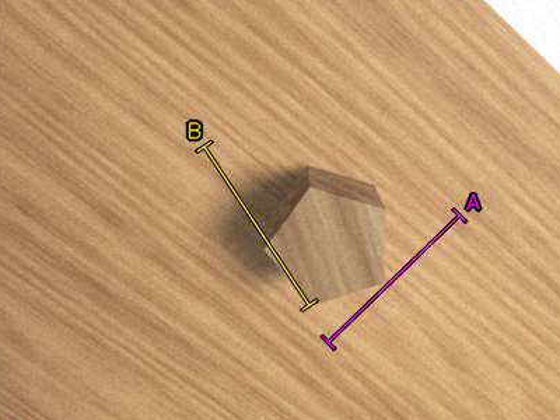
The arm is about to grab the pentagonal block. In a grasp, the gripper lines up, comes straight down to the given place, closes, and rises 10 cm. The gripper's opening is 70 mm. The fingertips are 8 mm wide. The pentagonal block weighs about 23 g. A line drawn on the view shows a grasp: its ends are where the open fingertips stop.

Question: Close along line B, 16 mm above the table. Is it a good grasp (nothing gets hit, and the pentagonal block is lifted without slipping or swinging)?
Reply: No
